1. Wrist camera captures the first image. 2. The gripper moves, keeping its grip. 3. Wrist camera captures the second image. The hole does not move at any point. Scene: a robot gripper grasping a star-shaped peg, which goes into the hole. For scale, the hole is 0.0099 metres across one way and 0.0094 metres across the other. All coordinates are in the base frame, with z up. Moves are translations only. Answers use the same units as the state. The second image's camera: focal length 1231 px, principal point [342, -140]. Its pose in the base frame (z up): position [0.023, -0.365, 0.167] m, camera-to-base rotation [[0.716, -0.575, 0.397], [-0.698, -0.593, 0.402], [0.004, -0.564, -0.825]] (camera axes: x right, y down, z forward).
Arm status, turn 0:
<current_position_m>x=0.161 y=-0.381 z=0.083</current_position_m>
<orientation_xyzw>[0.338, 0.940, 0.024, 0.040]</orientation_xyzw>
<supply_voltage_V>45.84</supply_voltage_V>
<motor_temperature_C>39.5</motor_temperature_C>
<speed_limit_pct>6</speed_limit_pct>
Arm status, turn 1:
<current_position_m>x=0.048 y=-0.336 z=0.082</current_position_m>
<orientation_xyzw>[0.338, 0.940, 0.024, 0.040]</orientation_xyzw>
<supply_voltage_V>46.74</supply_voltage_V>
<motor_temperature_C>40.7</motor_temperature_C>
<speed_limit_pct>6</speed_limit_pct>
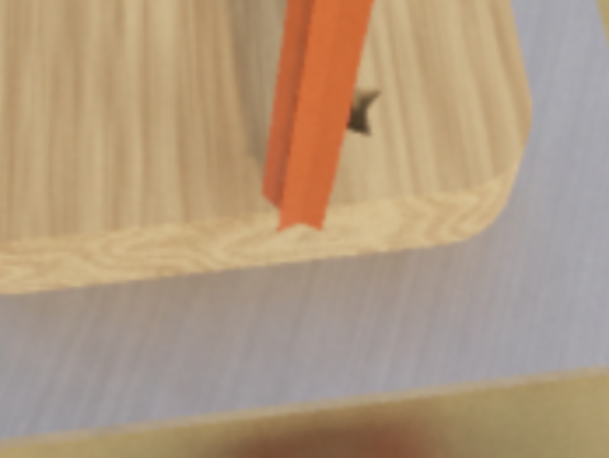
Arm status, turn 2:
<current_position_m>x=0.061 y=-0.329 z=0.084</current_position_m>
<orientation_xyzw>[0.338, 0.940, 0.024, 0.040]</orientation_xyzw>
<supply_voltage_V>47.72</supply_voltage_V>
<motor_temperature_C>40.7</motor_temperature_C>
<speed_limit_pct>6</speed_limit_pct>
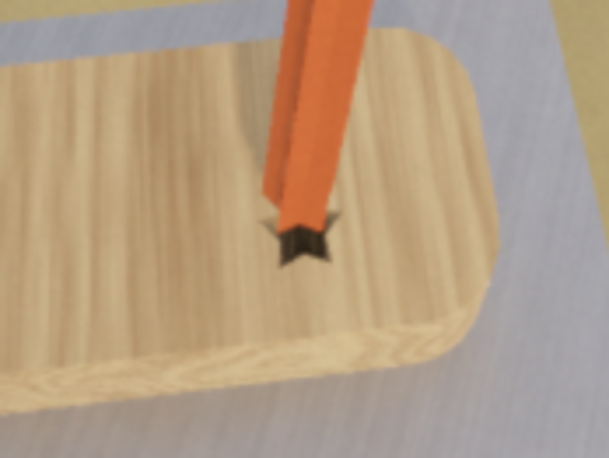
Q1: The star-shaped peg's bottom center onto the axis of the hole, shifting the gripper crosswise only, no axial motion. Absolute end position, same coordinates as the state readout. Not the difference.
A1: x=0.061 y=-0.329 z=0.084

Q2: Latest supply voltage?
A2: 47.72 V
